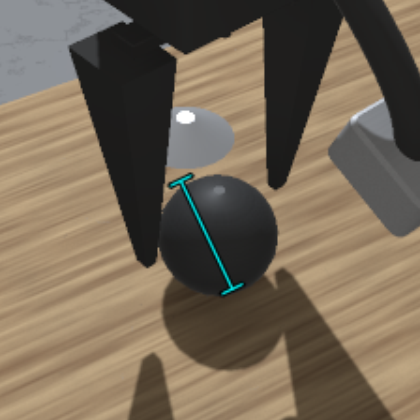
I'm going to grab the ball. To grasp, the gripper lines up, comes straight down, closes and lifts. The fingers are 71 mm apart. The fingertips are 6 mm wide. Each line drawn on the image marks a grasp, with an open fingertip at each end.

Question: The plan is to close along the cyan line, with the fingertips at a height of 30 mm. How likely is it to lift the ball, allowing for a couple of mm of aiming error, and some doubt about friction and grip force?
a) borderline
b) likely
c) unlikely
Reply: b
